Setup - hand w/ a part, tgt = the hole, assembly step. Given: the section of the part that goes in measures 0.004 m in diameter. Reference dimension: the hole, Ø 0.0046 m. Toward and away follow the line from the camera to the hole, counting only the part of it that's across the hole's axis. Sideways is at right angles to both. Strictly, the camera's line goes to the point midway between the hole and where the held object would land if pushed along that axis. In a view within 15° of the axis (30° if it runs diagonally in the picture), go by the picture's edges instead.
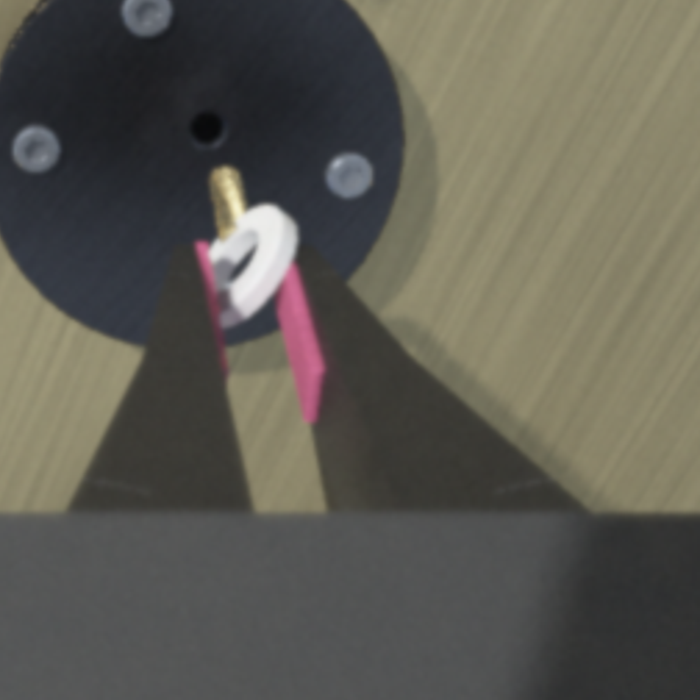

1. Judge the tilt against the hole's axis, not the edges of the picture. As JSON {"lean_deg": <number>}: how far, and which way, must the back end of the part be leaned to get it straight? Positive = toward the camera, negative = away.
{"lean_deg": 9}
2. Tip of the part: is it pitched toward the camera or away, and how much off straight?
Toward, 9°
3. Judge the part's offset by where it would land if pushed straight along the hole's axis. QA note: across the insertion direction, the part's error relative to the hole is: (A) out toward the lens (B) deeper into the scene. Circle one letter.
B
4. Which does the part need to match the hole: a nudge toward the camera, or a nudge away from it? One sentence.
It needs a nudge toward the camera.
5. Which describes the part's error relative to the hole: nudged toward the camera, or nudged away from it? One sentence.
It's nudged away from the camera.
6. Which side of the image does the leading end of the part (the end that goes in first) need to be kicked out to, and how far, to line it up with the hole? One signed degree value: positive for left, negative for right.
5°
